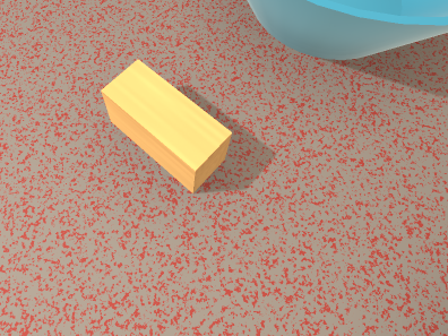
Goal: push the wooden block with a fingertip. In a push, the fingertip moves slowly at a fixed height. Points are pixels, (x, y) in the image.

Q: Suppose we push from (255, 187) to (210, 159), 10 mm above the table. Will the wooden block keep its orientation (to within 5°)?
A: Yes
